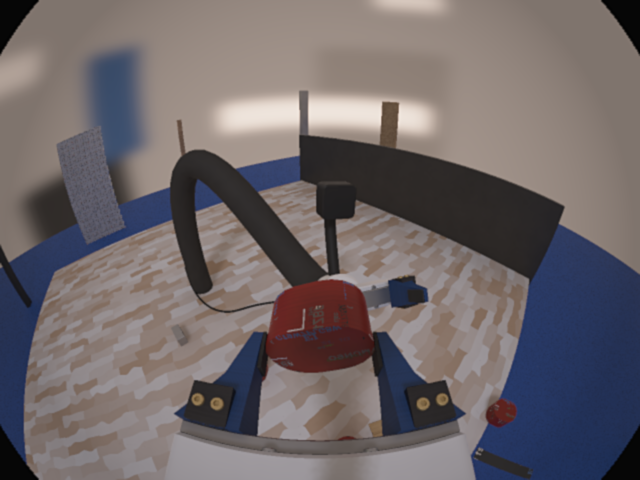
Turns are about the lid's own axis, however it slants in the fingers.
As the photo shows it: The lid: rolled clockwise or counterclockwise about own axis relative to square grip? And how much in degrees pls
18 degrees counterclockwise
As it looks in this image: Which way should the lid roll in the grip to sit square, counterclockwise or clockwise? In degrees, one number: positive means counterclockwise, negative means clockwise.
-18
